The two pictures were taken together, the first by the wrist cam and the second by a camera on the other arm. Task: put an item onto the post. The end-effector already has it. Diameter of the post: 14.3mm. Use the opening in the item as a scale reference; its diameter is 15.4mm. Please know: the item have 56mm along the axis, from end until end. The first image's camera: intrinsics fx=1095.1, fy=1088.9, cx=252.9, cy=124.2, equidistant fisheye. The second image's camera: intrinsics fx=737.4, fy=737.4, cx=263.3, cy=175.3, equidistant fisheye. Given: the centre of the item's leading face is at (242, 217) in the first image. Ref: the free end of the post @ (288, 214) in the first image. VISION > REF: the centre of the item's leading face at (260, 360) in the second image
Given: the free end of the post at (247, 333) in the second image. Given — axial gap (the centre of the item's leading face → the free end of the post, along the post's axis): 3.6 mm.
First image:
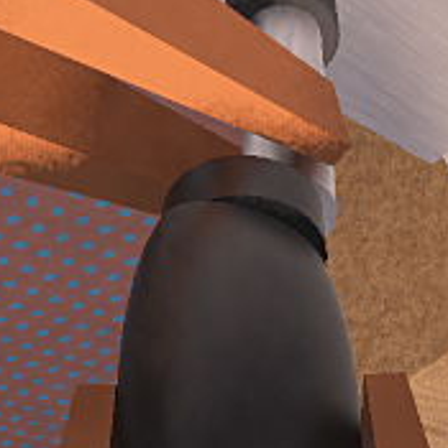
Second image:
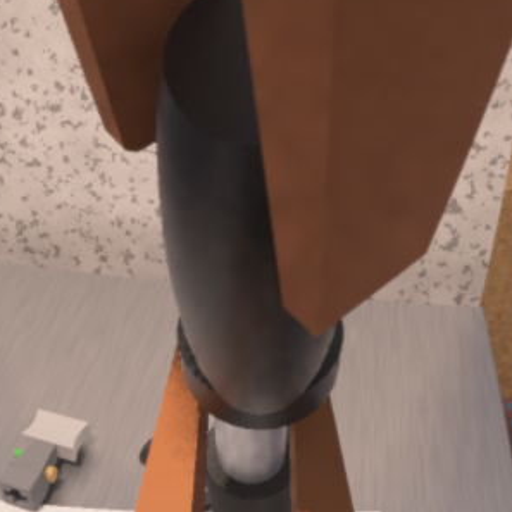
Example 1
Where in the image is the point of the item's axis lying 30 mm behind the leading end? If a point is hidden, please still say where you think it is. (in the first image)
(243, 376)

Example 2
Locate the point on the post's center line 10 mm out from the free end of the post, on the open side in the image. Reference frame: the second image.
(245, 298)

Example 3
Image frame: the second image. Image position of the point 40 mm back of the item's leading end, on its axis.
(258, 168)

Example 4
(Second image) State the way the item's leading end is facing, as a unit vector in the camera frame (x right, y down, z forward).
[0.00, 0.70, 0.71]

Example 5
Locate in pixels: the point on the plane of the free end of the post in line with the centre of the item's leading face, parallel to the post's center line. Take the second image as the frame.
(260, 372)

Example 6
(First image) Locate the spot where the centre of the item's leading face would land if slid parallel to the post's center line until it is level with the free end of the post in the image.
(242, 201)

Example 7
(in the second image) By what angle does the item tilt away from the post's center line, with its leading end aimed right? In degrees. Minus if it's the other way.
0.1

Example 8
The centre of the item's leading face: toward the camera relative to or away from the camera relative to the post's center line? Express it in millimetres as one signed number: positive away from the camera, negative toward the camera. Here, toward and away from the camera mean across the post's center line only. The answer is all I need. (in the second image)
-7

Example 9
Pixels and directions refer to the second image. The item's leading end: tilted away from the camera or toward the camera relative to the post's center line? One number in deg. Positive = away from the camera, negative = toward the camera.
-0.9

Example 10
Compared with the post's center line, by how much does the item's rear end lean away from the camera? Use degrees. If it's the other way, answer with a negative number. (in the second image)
0.9

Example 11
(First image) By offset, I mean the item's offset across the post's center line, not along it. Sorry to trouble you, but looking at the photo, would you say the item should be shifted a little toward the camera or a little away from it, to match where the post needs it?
away

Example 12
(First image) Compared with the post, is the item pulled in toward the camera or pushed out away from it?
Pulled in
